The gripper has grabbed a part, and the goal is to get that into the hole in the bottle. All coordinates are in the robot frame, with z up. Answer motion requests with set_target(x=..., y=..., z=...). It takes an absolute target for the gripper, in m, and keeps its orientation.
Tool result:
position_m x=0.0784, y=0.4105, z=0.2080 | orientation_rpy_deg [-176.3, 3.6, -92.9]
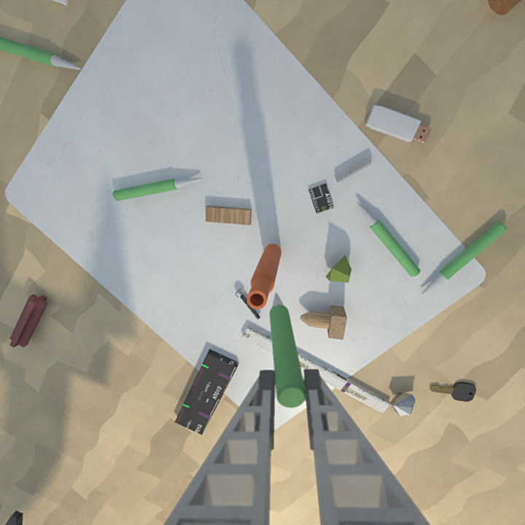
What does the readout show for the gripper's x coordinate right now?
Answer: 0.0784 m

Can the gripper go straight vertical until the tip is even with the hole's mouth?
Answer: set_target(x=0.0784, y=0.4105, z=0.1963)
